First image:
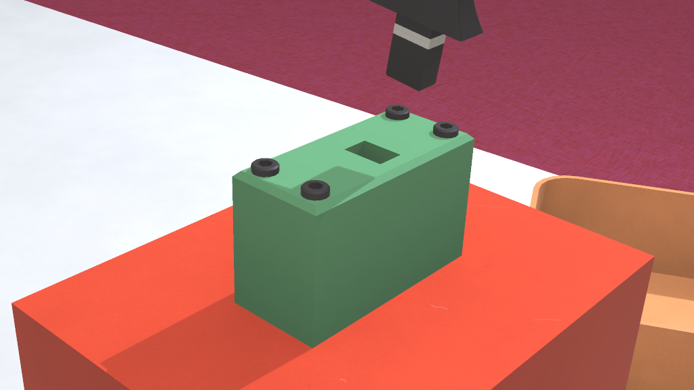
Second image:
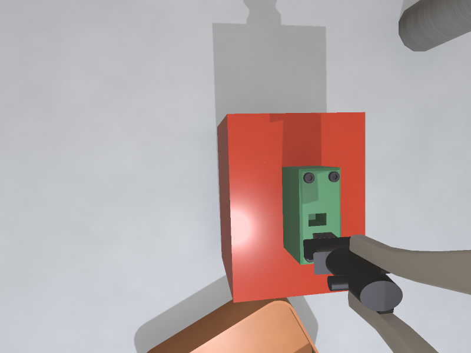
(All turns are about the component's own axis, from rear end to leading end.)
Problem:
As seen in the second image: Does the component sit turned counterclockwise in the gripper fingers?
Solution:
yes

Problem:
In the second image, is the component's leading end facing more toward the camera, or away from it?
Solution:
away
